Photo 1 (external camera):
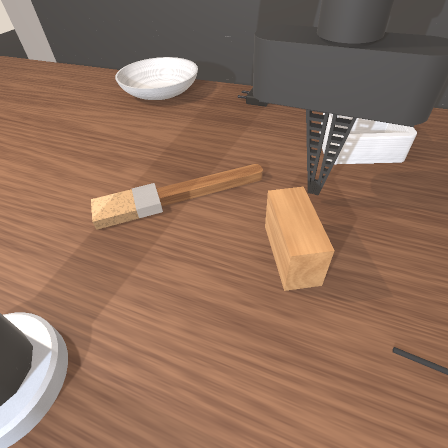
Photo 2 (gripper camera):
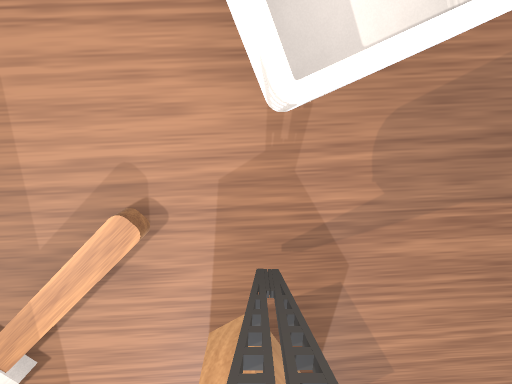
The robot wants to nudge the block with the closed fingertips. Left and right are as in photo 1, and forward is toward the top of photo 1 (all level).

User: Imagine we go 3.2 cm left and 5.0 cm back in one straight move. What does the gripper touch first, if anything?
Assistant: The block
